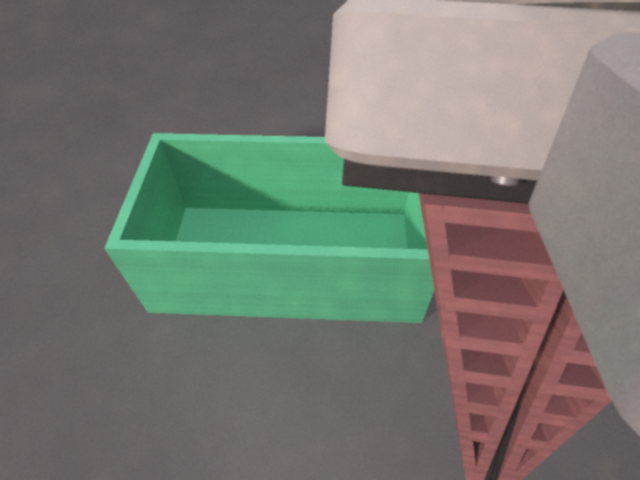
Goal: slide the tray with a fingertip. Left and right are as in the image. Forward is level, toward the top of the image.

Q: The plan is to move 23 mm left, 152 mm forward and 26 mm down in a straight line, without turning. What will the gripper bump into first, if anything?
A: The tray
